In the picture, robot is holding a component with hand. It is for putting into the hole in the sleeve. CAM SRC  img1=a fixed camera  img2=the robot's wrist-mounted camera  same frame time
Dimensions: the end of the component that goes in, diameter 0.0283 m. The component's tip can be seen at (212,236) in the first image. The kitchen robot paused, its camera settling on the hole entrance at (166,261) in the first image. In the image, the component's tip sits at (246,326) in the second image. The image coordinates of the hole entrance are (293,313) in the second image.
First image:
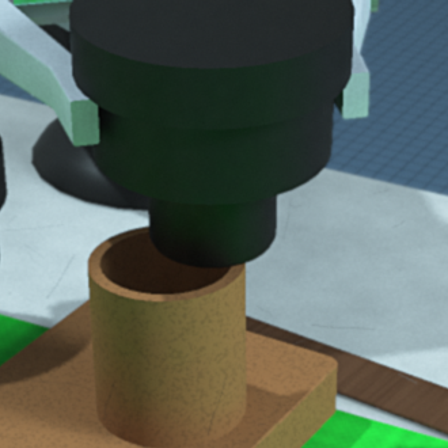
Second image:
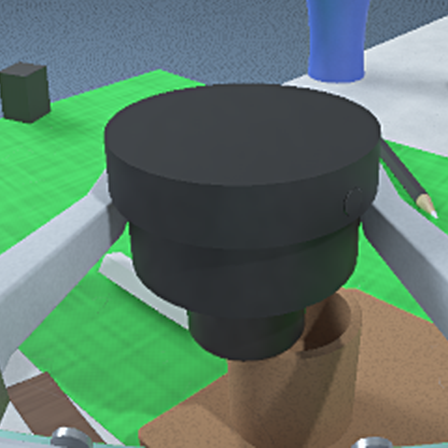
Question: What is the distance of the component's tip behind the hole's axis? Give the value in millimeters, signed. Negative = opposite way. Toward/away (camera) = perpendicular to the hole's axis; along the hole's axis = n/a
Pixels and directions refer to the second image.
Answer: -6.5

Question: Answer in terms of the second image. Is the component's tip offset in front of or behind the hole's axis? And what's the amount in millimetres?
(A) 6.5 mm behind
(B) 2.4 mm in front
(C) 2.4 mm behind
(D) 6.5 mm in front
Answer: D

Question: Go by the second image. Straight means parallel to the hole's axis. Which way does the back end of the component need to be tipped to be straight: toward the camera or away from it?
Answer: The back end needs to be tipped toward the camera.

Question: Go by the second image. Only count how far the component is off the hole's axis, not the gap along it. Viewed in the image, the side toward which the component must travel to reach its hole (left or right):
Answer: Right

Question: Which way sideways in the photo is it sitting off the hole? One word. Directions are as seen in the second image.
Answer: left

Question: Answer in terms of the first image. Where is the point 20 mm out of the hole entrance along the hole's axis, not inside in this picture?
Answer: (163,178)

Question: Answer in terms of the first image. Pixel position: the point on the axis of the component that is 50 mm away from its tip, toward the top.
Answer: (211,24)

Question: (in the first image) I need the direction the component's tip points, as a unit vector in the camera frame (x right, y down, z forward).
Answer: [0.01, 0.82, 0.57]

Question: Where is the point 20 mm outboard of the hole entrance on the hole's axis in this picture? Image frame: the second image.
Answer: (295,250)

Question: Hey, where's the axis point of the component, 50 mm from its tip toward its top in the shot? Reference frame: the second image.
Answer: (242,140)

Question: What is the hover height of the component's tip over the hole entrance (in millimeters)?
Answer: 1.3 mm

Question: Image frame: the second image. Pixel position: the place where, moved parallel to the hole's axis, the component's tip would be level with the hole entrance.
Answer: (246,330)

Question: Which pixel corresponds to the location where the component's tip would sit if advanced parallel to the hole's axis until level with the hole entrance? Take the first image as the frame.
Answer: (212,241)
